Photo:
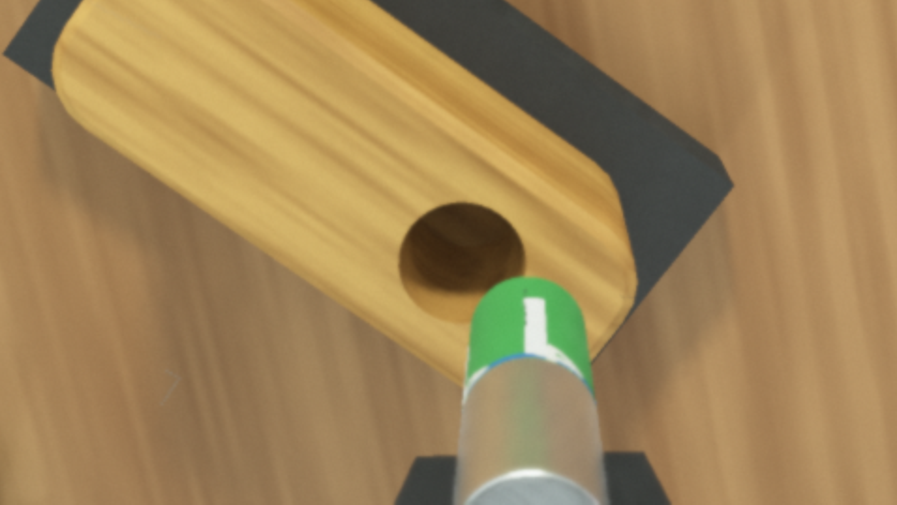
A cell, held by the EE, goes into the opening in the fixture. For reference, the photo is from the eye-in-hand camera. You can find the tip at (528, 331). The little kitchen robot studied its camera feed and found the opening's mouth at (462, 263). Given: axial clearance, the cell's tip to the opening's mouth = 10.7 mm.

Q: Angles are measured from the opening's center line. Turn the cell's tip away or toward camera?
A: toward
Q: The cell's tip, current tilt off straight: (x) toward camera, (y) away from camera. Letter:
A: y
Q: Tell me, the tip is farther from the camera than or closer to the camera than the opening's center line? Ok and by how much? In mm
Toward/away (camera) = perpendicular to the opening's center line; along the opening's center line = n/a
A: Farther, 4 mm
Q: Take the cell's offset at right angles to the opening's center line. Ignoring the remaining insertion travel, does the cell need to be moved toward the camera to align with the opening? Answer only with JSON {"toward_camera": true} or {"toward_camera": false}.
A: {"toward_camera": true}
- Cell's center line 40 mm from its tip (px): (530, 493)
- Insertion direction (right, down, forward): [-0.01, -0.17, 0.98]
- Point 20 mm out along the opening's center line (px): (455, 327)
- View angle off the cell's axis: 22°
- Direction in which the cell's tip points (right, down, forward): [0.00, -0.13, 0.99]
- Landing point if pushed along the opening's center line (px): (527, 296)
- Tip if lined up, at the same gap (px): (458, 295)
